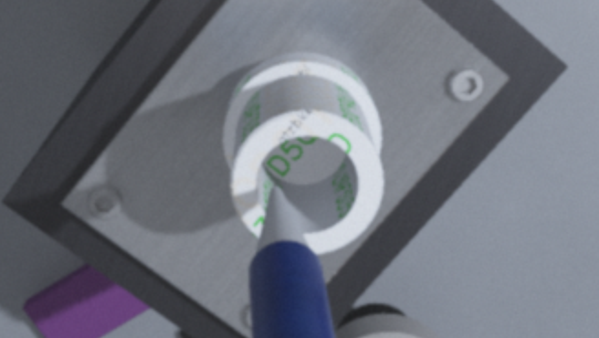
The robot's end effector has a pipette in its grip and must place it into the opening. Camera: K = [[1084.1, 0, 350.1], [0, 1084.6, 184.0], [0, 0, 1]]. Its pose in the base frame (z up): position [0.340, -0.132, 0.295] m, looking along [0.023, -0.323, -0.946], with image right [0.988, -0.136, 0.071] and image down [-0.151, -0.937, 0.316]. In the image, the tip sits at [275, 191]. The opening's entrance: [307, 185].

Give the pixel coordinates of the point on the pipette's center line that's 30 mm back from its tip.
[288, 298]
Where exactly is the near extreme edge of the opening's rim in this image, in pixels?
[304, 135]
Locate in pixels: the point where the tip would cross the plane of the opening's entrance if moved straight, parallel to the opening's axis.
[275, 187]
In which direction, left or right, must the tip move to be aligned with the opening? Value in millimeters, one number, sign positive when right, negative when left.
4.6
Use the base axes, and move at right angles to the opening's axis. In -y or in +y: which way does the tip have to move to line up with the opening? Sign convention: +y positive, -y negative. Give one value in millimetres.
-0.4
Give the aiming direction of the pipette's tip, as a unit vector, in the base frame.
[-0.03, 0.11, -0.99]
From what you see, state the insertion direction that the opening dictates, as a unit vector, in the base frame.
[0.00, 0.00, -1.00]
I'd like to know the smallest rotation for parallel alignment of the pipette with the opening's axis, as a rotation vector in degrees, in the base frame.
[-7, -2, 0]
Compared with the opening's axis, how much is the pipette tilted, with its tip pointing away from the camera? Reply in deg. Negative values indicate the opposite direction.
-6
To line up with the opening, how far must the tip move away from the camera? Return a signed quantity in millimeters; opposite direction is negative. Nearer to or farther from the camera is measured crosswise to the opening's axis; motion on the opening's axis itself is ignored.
-0.1
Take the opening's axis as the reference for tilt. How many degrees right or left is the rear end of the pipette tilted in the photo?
2° right.
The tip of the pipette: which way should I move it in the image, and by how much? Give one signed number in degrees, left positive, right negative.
-2°
